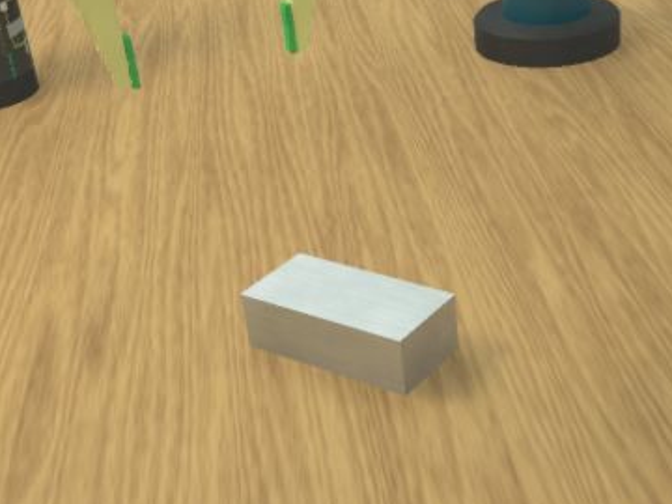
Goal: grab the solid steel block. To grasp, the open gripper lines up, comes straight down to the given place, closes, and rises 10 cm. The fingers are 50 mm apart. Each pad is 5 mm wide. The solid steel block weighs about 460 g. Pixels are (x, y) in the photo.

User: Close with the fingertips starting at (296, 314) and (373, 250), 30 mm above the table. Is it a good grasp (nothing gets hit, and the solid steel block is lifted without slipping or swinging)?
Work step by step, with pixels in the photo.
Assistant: Way in: clear.
Between the pads: nothing. They close 7 mm short of it.
Answer: No
